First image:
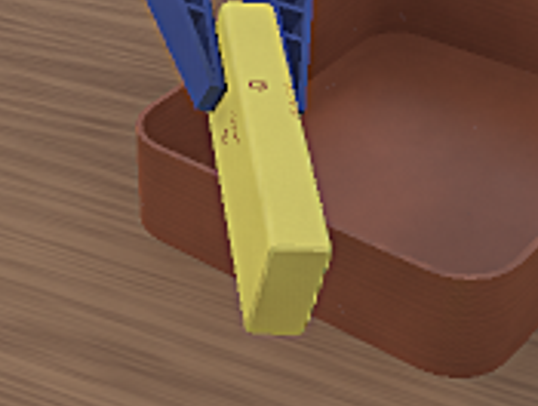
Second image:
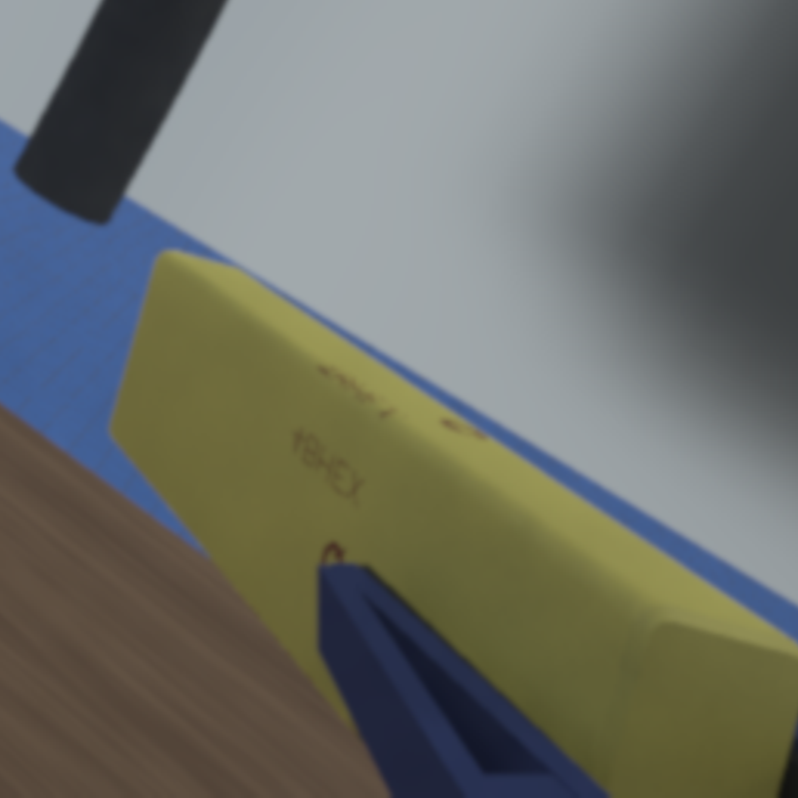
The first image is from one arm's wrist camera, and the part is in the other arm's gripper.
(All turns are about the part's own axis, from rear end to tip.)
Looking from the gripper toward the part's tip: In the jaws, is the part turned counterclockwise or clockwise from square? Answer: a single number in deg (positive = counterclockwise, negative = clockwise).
-16
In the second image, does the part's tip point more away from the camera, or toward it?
Away
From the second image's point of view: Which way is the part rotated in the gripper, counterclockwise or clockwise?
Clockwise
